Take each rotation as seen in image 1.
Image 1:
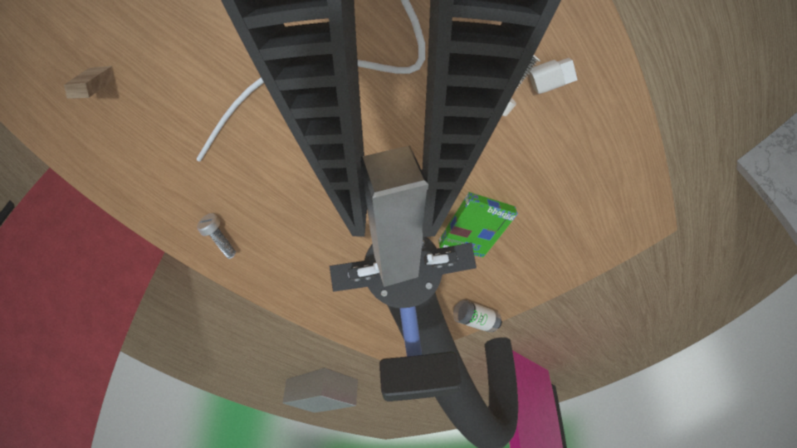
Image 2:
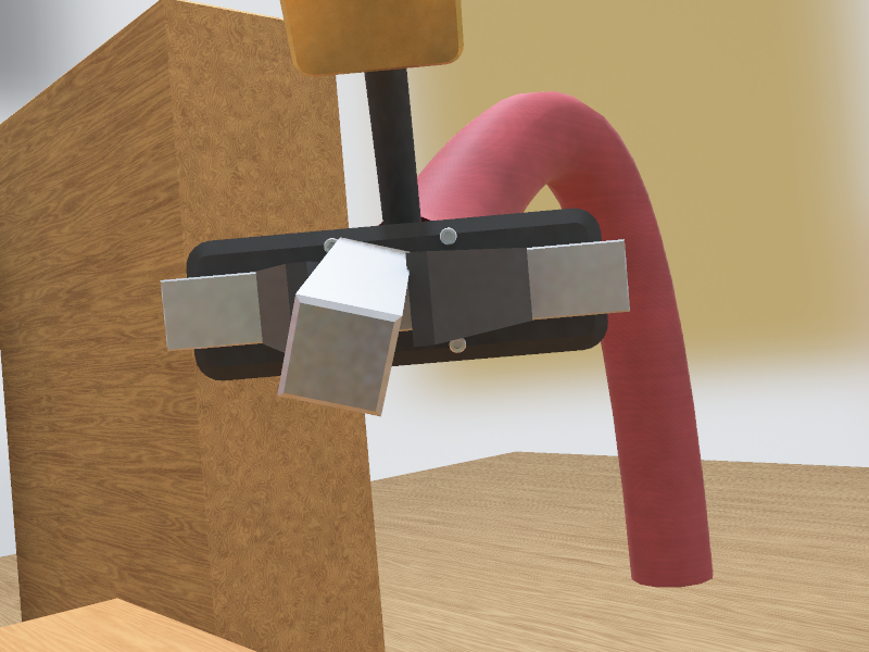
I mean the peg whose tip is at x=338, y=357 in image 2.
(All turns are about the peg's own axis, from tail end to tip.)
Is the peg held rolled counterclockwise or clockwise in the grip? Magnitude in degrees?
Counterclockwise, 17°
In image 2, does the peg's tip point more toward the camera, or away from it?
Toward
